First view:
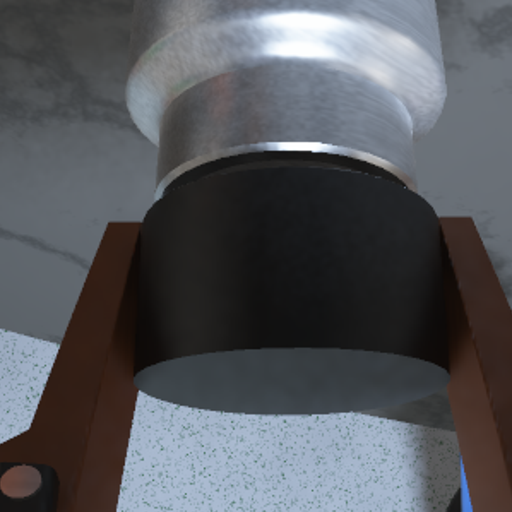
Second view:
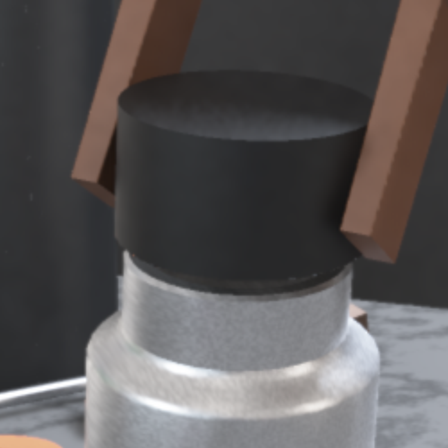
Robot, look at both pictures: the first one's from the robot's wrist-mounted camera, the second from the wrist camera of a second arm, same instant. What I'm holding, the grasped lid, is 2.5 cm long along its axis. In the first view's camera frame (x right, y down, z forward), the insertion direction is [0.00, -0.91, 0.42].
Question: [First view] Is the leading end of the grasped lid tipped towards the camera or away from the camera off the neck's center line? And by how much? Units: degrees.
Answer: 0.0°
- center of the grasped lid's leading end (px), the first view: (290, 232)
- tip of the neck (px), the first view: (286, 210)
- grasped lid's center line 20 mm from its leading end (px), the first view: (291, 356)
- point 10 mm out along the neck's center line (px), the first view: (286, 268)
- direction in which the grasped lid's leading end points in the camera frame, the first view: [0.00, -0.91, 0.42]
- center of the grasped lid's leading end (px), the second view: (242, 232)
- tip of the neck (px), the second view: (239, 251)
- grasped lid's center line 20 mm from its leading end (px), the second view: (247, 128)
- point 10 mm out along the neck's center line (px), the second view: (241, 200)
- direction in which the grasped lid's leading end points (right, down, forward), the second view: [-0.06, 0.97, 0.23]
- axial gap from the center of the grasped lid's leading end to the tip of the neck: 4 mm
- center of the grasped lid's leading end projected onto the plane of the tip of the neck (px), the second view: (241, 252)
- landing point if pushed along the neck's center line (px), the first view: (290, 210)
